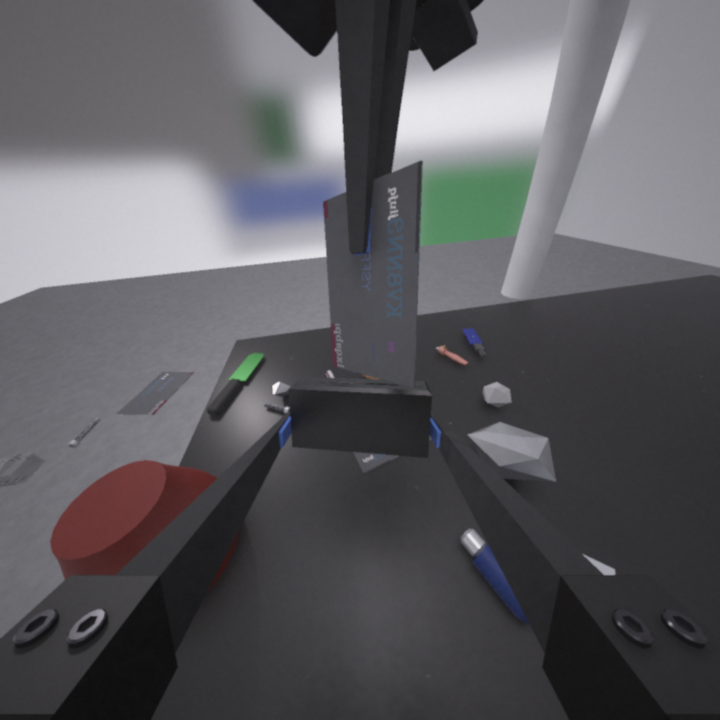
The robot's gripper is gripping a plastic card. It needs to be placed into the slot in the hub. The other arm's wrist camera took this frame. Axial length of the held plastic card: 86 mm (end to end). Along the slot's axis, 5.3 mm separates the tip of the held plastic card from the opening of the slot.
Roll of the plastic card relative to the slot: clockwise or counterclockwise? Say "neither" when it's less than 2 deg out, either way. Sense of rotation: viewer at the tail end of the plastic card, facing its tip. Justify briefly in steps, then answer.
Across its tip, its midline runs from (335,366) to (411,387)
Matched to the slot, that would run from (320,374) to (418,376)
So it's rolled about 34° clockwise
Answer: clockwise
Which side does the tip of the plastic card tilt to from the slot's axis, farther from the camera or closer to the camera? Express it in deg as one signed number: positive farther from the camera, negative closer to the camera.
+4
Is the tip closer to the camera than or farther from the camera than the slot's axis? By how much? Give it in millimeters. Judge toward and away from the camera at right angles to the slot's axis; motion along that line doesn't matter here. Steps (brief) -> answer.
Tip at (368,375), slot at (369,383)
Gap along the axis ≈ 5.3 mm
Pushed straight in, it lands at (368,385)
Its miss has a component of 1.7 px closer to the camera
Scale that way ≈ 0.58 px/mm
Offset = 1.7 / 0.58 = 2.9 mm
Answer: 2.9 mm closer
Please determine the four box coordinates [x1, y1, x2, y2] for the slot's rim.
[321, 381, 420, 386]
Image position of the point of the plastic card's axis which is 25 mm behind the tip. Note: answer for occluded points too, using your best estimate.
(367,327)
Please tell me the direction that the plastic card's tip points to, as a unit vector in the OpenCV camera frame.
[0.03, 0.96, 0.27]
